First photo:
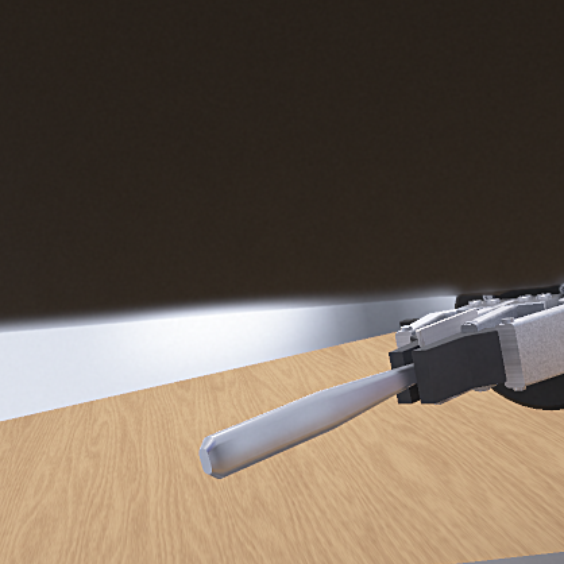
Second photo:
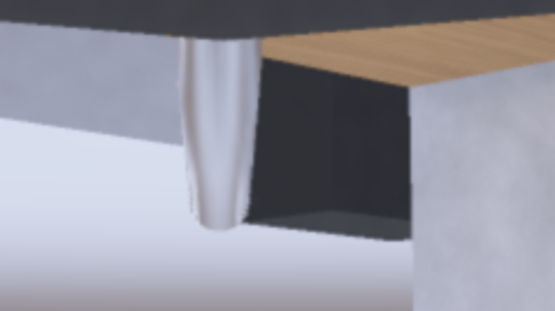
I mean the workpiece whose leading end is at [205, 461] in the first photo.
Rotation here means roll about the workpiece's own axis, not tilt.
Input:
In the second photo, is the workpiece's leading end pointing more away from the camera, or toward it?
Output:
Away

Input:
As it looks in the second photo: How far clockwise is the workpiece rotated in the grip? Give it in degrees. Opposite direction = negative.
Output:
4.7

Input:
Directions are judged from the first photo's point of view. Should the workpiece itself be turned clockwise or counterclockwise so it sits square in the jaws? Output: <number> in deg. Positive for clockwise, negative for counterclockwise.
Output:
4.7

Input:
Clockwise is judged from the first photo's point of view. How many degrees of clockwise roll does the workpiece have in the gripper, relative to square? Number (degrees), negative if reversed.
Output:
-4.7

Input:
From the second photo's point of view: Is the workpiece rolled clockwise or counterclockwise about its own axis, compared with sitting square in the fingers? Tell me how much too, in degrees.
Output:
Clockwise, 4.7°
